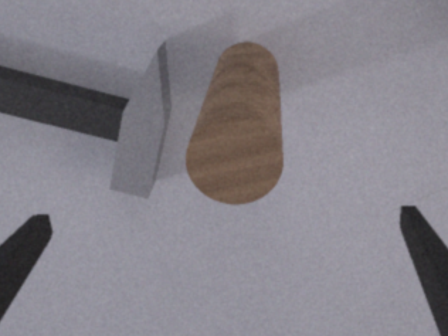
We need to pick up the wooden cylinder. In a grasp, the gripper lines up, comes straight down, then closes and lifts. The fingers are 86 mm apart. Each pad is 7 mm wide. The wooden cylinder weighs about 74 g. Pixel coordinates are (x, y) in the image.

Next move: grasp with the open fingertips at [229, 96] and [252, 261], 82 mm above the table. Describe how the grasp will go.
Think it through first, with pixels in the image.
Way in: a finger hits the wooden cylinder at [214, 122].
Answer: A finger hits the wooden cylinder on the way in.
